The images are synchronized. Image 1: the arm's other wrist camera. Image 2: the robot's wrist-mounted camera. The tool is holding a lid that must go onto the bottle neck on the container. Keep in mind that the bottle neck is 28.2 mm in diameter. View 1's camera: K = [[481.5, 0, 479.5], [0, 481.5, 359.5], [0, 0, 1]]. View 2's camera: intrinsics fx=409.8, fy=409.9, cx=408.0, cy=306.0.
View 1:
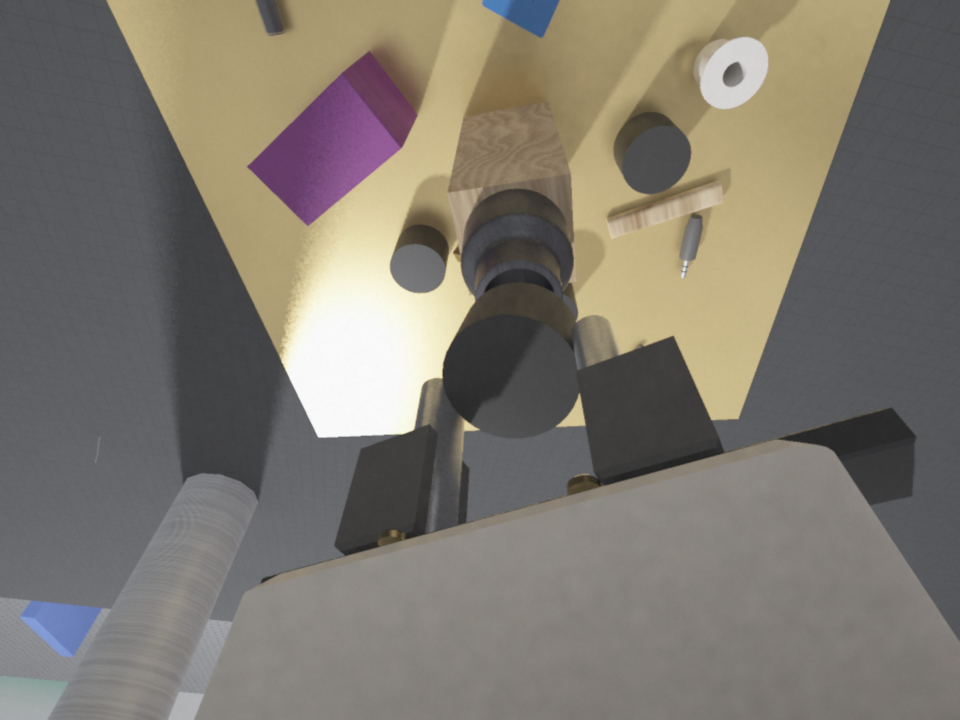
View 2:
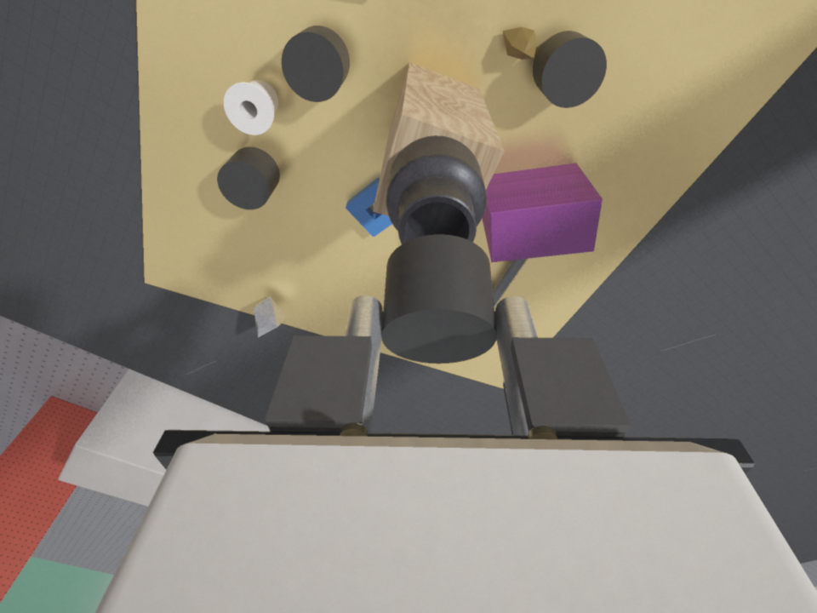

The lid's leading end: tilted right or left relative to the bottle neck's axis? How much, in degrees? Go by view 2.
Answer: right, 1°

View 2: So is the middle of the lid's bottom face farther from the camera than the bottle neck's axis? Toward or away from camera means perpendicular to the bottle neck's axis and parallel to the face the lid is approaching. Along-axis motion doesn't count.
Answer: yes

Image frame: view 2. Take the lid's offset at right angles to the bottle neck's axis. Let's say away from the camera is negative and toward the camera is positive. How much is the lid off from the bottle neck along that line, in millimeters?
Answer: -1.2 mm

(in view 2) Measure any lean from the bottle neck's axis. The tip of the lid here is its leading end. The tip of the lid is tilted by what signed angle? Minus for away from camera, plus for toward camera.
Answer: +17°
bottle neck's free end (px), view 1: [518, 300]
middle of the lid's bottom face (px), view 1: [519, 338]
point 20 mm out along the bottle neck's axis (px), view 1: [520, 339]
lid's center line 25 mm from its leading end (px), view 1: [510, 379]
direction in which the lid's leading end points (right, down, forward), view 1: [0.16, -0.43, 0.89]
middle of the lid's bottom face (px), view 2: [437, 268]
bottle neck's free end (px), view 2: [437, 231]
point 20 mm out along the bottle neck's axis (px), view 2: [438, 264]
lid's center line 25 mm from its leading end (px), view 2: [438, 337]
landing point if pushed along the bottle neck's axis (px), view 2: [436, 234]
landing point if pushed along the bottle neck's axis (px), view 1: [517, 297]

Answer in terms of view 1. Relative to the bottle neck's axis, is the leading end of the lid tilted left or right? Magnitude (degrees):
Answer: right, 6°

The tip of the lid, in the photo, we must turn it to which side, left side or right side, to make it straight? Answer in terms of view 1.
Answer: left

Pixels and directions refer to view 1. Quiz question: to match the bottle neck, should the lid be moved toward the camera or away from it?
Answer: Away from it

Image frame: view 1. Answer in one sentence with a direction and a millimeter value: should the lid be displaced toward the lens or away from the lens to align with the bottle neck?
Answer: It should be displaced 1.2 mm away from the lens.
